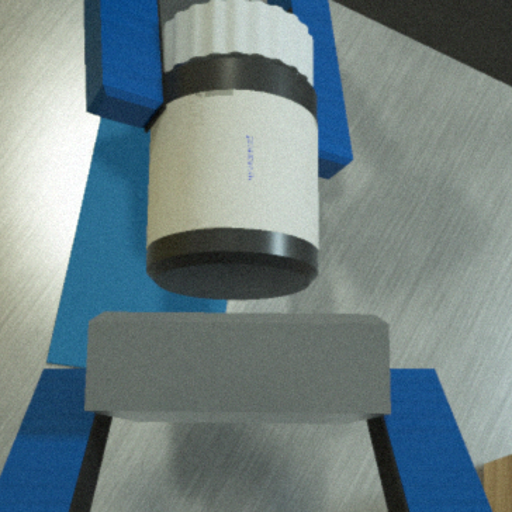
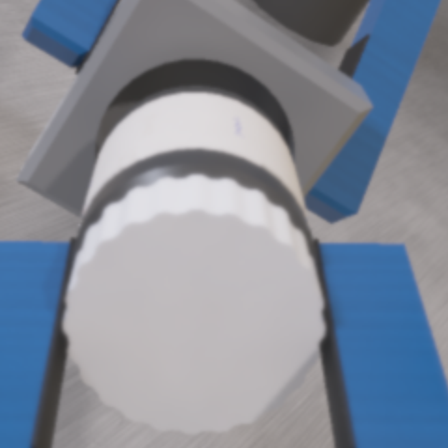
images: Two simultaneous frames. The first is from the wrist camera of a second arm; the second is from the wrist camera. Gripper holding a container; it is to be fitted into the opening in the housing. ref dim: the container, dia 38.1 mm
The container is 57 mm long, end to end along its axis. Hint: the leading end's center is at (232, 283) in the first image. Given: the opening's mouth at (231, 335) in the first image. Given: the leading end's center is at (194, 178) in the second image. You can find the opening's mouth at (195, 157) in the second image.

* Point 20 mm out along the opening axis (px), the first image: (232, 247)
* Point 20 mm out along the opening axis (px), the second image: (194, 194)
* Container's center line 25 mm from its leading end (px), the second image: (194, 232)
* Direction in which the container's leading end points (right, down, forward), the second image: [0.00, -0.43, 0.90]
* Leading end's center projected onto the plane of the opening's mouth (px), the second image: (195, 157)
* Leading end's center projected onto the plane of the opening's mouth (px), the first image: (231, 335)
